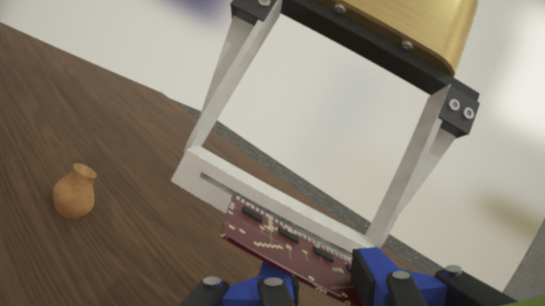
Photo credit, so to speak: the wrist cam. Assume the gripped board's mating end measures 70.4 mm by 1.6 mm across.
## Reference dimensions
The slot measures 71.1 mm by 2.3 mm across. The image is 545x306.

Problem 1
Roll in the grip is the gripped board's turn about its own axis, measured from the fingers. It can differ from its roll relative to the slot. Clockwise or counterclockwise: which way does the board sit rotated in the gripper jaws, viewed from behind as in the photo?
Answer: Clockwise

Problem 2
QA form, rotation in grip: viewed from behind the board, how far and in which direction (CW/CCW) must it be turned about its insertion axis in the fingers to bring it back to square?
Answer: 32° CCW

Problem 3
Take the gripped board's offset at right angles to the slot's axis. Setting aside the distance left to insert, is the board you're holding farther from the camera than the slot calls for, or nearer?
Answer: Farther

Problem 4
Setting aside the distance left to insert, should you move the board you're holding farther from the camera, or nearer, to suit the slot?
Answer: Nearer

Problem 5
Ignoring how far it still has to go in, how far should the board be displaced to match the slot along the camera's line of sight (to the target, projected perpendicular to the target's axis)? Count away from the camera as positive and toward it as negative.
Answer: -7 mm

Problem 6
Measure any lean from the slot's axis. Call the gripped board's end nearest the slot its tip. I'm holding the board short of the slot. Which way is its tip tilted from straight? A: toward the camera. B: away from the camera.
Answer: A

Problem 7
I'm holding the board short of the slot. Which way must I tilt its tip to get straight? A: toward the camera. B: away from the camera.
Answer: B

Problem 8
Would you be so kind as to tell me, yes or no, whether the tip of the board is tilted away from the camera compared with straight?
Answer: No

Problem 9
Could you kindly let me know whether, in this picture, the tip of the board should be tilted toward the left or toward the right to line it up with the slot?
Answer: The tip should be tilted toward the right.

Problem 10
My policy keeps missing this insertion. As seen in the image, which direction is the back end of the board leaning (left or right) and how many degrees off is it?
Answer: Right, 5 degrees

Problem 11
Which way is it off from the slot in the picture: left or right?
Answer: Right

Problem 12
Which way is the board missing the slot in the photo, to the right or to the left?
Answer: It's missing it to the right.

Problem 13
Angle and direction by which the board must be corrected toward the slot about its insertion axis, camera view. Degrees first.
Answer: 3° counterclockwise

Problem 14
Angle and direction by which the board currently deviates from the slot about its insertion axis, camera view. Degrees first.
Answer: 3° clockwise

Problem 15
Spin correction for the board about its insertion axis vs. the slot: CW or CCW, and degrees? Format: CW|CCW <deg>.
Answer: CCW 3
